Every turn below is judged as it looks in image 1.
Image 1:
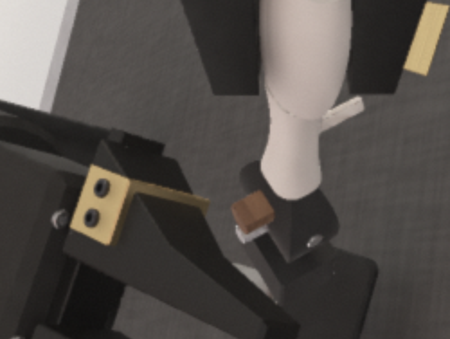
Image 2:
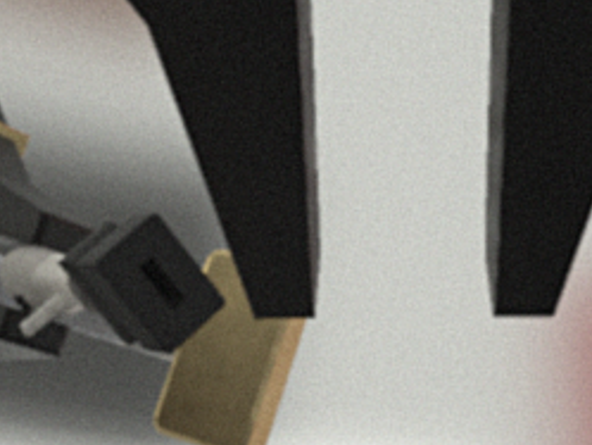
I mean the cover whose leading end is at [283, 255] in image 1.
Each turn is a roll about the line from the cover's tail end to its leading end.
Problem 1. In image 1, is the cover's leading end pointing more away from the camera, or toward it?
Away
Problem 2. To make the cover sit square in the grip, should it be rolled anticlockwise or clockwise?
Clockwise
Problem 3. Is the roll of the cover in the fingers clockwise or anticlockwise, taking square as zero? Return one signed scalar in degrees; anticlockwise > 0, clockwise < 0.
31
